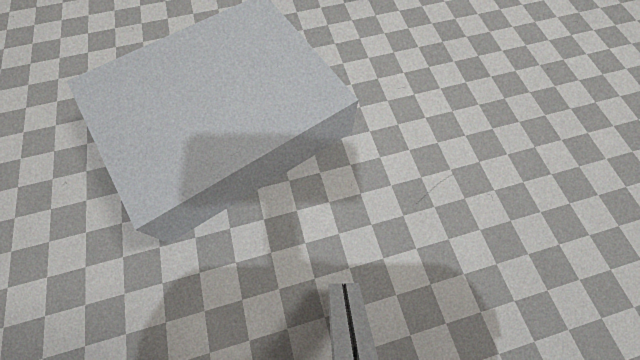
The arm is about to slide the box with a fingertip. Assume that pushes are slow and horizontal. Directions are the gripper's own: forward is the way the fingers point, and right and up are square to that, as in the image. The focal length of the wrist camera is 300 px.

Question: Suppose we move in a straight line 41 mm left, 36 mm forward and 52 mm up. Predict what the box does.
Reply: It slides along with almost no turn.

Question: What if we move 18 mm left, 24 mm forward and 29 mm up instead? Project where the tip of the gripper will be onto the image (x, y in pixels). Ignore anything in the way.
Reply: (298, 204)

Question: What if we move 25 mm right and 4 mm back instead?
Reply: (413, 301)
